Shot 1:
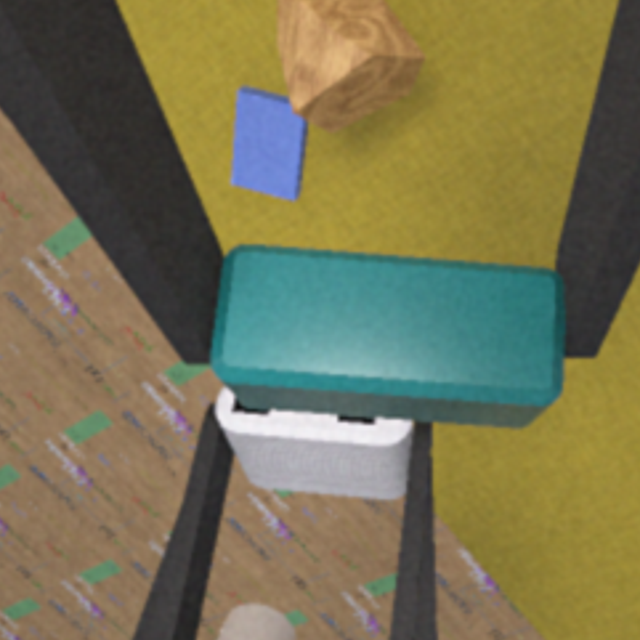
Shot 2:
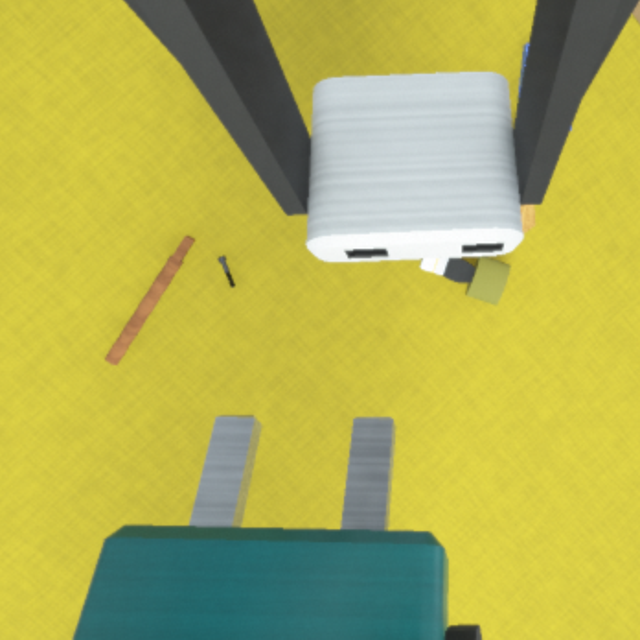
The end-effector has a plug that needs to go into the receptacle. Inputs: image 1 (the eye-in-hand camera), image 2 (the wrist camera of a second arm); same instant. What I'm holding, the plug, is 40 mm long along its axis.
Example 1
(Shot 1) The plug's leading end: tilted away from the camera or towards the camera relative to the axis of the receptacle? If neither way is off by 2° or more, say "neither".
Away
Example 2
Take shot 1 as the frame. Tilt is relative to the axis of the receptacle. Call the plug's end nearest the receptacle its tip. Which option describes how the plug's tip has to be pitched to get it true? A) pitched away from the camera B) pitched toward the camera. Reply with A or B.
B
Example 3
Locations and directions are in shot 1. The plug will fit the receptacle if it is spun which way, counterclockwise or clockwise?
clockwise
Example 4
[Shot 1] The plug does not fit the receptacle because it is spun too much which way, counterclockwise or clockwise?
counterclockwise
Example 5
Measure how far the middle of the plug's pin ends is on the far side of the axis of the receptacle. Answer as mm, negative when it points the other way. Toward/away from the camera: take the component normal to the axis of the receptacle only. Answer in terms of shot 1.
-12.6
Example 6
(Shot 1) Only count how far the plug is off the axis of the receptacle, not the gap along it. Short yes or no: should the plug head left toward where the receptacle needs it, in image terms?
Yes
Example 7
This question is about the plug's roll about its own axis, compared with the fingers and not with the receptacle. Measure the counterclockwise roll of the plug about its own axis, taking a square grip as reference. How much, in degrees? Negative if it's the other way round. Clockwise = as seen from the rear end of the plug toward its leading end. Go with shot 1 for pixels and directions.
-5
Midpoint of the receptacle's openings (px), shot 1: (305, 406)
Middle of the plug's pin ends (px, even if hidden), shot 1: (390, 381)
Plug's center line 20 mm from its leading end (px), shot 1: (390, 355)
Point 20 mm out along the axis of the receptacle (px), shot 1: (292, 361)
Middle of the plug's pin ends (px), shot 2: (307, 418)
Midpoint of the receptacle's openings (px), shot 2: (424, 250)
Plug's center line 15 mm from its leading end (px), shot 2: (290, 523)
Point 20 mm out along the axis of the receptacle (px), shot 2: (428, 358)
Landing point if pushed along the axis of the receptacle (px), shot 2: (314, 243)
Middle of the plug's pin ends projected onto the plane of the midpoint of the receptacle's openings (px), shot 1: (395, 446)
